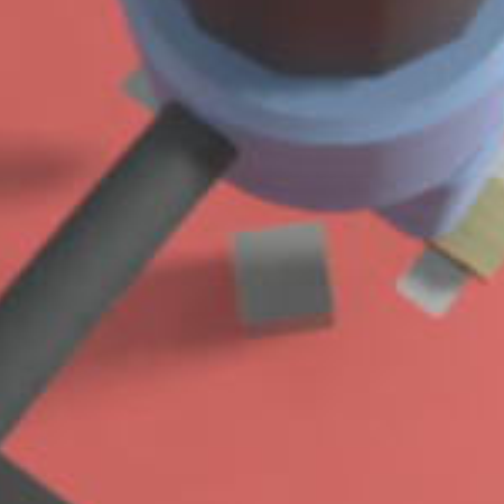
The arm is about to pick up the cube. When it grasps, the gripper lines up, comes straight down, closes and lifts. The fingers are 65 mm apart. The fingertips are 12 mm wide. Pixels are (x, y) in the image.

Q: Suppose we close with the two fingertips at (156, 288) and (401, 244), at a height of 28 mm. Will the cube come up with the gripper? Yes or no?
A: No
